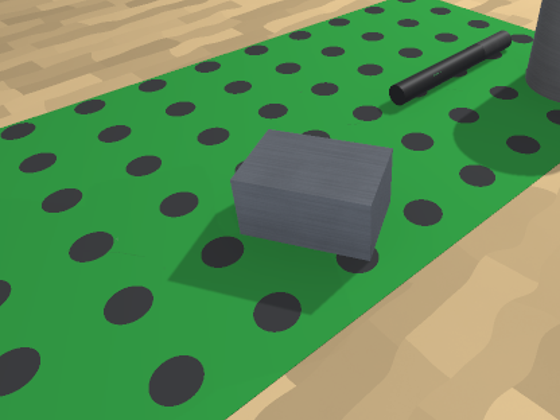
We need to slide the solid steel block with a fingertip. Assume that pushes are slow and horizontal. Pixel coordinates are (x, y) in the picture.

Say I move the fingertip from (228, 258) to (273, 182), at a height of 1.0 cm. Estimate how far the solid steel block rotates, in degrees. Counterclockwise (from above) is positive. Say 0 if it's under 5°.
-44
